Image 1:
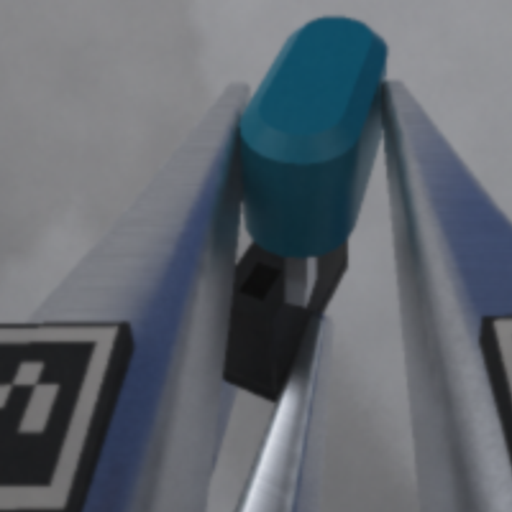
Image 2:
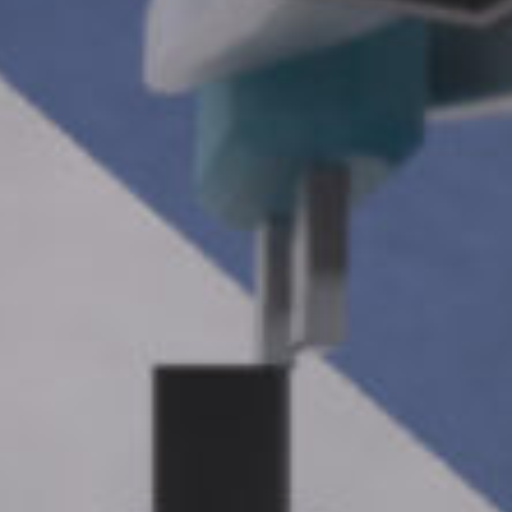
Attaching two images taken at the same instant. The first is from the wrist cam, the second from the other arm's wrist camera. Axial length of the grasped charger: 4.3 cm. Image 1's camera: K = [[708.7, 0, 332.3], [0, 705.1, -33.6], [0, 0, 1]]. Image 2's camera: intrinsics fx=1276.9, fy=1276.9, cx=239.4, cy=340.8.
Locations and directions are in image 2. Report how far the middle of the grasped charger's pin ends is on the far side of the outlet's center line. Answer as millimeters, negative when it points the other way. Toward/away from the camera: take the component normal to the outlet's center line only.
-1.0
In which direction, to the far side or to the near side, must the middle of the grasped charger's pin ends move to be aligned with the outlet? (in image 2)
far side
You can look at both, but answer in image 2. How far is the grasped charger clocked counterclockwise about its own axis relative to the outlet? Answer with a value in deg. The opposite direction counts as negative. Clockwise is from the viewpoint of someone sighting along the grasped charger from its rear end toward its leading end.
9.7
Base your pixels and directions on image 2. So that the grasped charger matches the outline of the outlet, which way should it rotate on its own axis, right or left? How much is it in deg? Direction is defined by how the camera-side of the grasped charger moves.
left, 9.7 degrees
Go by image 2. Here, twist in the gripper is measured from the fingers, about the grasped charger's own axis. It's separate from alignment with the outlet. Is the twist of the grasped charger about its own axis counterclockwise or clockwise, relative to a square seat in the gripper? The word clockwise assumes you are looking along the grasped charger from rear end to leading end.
clockwise
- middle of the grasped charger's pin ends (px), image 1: [316, 247]
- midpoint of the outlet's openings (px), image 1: [286, 240]
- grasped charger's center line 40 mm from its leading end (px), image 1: [320, 83]
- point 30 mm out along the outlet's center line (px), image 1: [280, 123]
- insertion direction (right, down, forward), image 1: [0.01, 0.90, 0.43]
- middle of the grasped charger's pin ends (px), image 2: [294, 361]
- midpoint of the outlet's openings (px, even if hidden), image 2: [224, 384]
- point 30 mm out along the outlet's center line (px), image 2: [224, 110]
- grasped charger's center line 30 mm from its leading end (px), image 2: [302, 86]
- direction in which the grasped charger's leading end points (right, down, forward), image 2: [-0.04, 0.99, -0.14]
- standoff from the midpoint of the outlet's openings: 2.3 mm
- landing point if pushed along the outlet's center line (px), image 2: [294, 383]
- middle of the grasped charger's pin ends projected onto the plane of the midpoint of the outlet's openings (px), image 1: [316, 255]
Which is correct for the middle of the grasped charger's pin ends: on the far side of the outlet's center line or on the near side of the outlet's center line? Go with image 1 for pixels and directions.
near side
